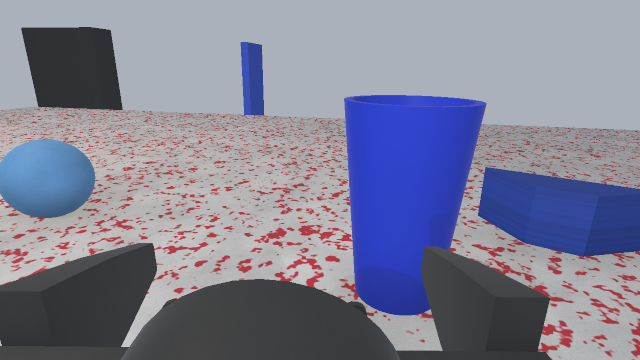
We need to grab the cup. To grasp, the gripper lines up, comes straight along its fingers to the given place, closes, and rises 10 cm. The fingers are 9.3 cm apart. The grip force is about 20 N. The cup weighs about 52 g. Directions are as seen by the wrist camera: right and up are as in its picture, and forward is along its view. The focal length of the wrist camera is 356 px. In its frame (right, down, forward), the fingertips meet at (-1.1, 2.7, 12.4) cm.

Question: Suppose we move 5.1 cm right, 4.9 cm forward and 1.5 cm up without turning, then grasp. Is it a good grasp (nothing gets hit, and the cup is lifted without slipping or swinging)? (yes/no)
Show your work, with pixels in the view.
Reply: Open fingertips: (307, 203) and (498, 206)
Their height above the table: 4.9 cm
Way in: clear.
The fingers overlap it by 2.4 cm from their tips.
Width at the pads: 5.1 cm
Once gripped, the pads press on it about 5° from head-on.
Weight: about 52 g
Center of mass: (403, 204)
The pads can hold that.
Answer: yes

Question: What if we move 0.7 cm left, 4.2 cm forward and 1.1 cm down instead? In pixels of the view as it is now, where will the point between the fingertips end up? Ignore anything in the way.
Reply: (282, 262)

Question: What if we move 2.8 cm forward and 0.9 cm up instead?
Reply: (294, 223)

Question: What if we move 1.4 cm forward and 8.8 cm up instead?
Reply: (292, 22)
